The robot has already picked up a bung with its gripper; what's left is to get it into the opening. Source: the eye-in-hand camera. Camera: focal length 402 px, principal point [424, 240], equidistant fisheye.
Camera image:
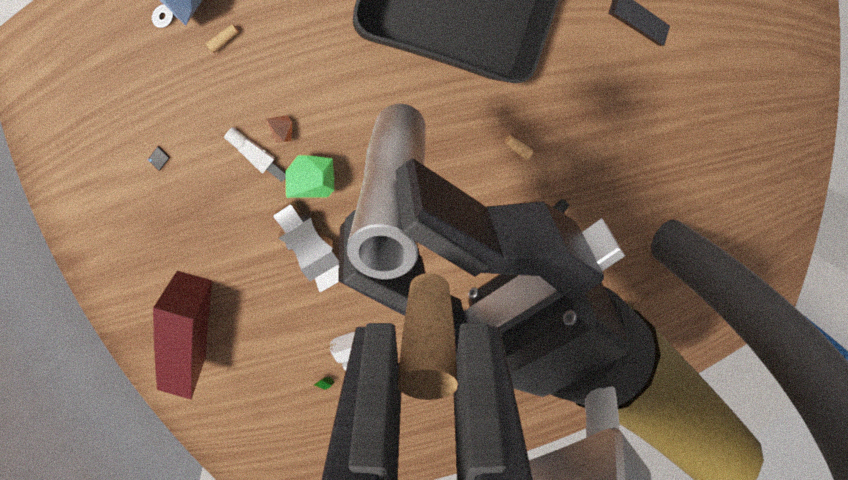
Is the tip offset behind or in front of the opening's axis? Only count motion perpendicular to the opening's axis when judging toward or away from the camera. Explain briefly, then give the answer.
Tip at [429, 287], opening at [381, 254]
Gap along the axis ≈ 7.7 mm
Pushed straight in, it lands at [429, 265]
Its miss has a component of 8.6 px away from the viewer
Scale that way ≈ 3.02 px/mm
Offset = 8.6 / 3.02 = 2.8 mm
=> behind
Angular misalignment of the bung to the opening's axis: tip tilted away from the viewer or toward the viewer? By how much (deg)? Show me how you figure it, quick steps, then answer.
If it were straight, the bung would be seen about 45° from end-on
It's seen about 45° from end-on
Its back end leans 45 - 45 = 0°
=> 0°
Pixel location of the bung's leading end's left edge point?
[410, 286]
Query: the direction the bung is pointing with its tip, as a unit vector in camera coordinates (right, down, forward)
[0.03, -0.62, 0.78]
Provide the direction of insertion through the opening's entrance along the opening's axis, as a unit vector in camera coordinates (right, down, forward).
[0.01, -0.62, 0.78]
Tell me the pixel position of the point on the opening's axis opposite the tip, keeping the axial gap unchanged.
[379, 275]
